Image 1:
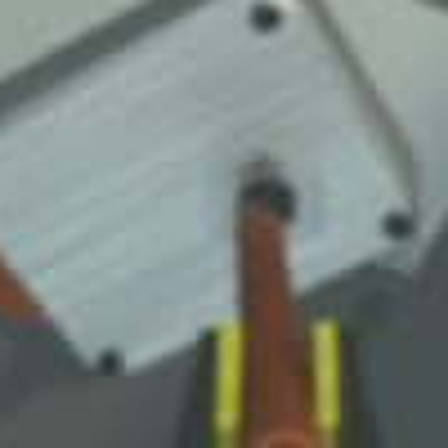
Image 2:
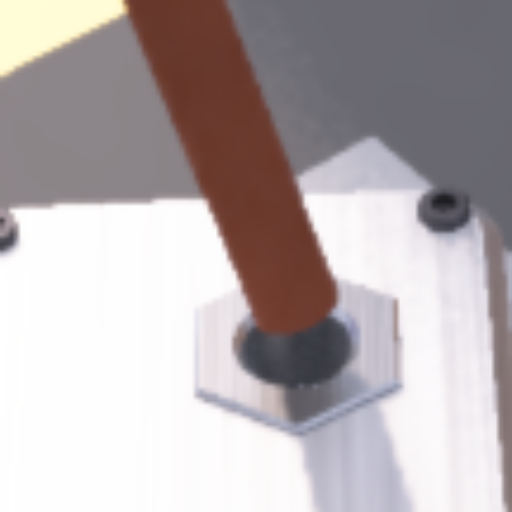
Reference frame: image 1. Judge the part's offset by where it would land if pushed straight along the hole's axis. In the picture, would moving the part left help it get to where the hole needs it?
No

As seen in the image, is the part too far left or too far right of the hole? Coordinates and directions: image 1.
Too far left

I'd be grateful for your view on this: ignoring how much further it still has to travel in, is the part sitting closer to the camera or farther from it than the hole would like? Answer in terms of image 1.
farther

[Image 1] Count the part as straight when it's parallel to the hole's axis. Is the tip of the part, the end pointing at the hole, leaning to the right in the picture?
No

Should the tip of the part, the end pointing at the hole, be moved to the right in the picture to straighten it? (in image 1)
Yes

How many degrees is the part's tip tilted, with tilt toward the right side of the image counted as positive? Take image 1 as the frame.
-2°

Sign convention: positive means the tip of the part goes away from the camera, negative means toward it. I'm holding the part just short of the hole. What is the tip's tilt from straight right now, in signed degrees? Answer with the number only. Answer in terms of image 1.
19

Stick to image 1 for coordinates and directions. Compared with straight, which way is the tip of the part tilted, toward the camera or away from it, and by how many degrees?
Away from the camera, 19°

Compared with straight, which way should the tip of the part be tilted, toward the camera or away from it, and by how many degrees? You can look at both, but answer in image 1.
Toward the camera, 19°
